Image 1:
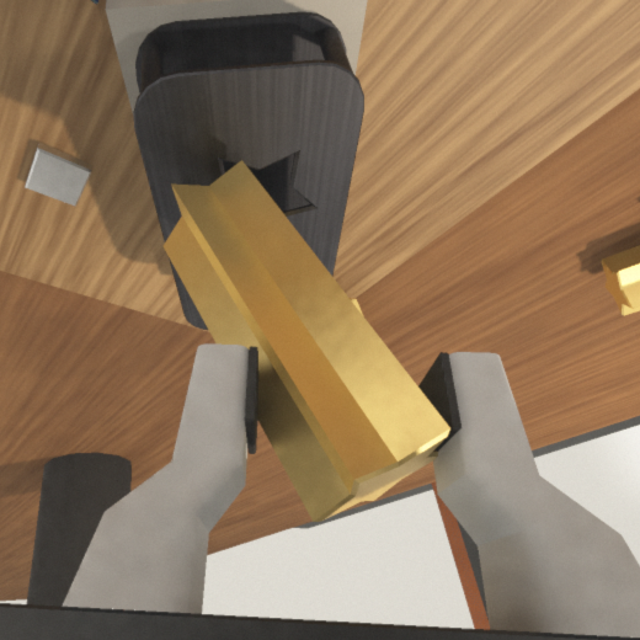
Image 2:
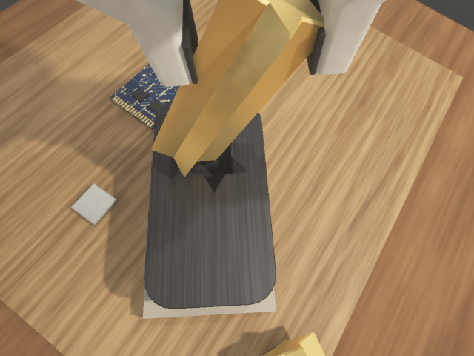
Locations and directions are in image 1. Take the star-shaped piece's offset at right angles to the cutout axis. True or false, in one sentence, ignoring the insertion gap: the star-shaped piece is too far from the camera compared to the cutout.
False, it is not too far from the camera.
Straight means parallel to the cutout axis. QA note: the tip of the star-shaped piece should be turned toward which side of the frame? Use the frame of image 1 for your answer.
Right
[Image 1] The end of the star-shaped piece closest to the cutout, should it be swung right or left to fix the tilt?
It should be swung right.
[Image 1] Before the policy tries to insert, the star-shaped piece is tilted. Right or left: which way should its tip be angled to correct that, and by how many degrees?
Right, 20.5 degrees
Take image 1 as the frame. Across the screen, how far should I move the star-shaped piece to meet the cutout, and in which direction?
13.3 mm to the right
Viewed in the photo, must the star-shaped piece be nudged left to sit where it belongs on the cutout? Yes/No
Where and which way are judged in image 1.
No
